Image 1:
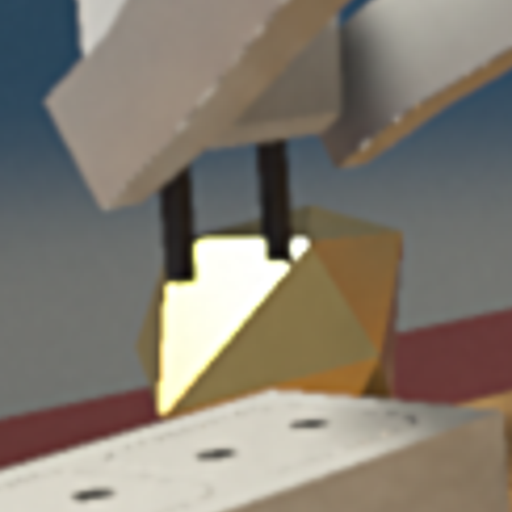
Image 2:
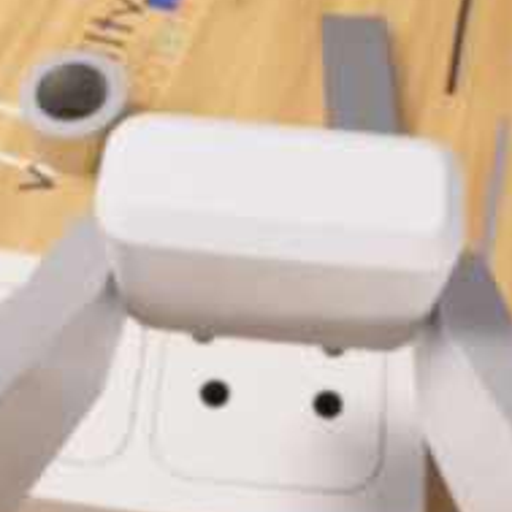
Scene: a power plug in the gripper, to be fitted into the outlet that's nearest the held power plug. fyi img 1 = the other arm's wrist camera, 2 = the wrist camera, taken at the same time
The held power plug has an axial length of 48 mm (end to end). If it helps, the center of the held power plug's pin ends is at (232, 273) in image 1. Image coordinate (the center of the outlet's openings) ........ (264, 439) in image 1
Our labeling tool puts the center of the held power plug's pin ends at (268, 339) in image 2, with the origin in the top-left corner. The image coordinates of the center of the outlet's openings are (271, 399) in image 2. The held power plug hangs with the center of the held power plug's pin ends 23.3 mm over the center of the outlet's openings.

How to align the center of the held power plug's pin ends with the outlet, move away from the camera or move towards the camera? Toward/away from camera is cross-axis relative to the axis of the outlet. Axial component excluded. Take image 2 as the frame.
Towards
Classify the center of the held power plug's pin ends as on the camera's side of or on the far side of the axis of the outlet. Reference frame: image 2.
Far side
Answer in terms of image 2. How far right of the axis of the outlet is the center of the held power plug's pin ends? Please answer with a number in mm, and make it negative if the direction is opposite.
-1.5
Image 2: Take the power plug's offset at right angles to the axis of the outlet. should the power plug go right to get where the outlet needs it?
yes
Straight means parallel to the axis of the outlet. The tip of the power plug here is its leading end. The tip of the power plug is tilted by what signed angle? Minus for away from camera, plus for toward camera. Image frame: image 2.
-3°
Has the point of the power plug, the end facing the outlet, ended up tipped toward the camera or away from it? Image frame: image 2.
Away from it
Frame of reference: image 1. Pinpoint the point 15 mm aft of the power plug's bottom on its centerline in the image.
(224, 161)
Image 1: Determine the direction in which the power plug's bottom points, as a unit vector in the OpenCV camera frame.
[0.01, 0.96, 0.29]
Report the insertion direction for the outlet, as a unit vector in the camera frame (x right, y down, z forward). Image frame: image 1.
[0.05, 0.96, 0.27]
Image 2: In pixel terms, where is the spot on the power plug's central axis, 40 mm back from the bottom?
(280, 213)
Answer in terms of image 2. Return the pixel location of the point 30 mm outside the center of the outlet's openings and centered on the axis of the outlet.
(279, 330)
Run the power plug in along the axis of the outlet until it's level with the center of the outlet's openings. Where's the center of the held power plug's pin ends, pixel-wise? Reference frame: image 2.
(263, 391)
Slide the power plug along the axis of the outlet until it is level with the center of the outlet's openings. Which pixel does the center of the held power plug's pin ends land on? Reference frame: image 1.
(249, 440)
